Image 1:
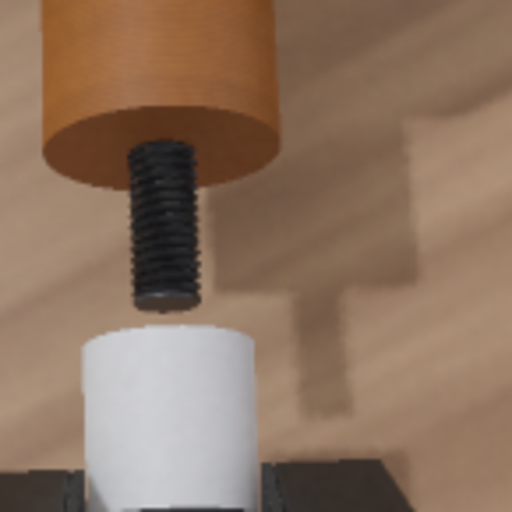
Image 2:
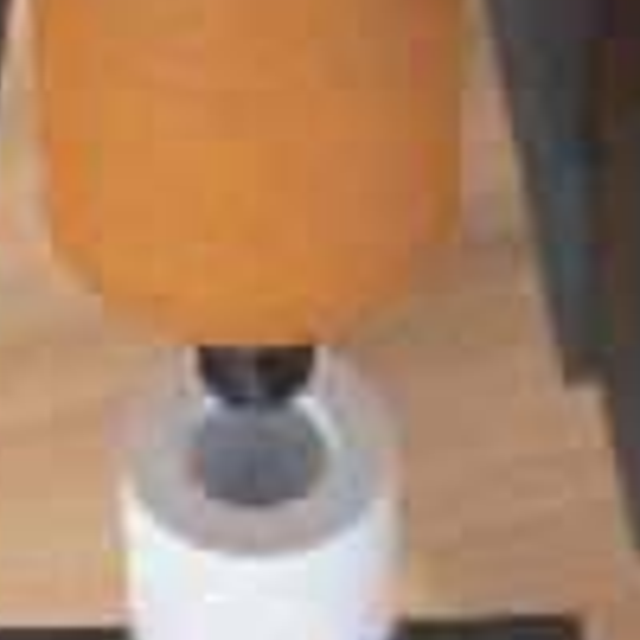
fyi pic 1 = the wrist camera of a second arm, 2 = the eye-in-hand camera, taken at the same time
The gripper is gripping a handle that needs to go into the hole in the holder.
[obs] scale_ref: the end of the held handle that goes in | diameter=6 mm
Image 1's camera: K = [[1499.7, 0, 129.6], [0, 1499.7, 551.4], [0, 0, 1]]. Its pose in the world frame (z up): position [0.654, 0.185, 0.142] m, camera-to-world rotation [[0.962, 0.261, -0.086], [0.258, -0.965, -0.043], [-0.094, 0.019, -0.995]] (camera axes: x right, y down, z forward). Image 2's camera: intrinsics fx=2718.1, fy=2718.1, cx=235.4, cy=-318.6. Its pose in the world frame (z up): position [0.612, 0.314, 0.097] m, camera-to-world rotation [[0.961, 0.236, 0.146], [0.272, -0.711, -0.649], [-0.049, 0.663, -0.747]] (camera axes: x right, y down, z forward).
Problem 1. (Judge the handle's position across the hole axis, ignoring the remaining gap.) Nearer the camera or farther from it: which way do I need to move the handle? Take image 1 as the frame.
Nearer the camera.
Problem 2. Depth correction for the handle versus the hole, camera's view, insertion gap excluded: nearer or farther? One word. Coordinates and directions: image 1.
nearer
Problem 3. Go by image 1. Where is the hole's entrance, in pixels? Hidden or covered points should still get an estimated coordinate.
[168, 346]
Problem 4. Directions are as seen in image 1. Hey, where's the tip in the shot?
[167, 305]
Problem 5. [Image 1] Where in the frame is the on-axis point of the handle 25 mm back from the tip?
[157, 16]
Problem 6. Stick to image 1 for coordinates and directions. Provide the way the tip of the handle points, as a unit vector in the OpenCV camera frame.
[0.03, 0.99, -0.10]
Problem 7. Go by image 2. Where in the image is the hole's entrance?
[257, 443]
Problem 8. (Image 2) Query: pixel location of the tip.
[255, 370]
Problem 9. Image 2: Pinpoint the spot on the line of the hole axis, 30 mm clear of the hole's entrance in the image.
[246, 4]
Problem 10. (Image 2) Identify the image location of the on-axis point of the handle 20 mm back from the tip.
[248, 81]
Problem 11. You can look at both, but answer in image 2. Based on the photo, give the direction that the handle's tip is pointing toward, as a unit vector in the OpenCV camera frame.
[0.02, 0.82, 0.57]
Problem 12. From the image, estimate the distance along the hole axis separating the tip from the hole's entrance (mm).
3.9 mm
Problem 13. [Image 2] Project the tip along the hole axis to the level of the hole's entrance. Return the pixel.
[257, 420]
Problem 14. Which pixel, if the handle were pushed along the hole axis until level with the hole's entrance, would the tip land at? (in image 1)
[168, 351]
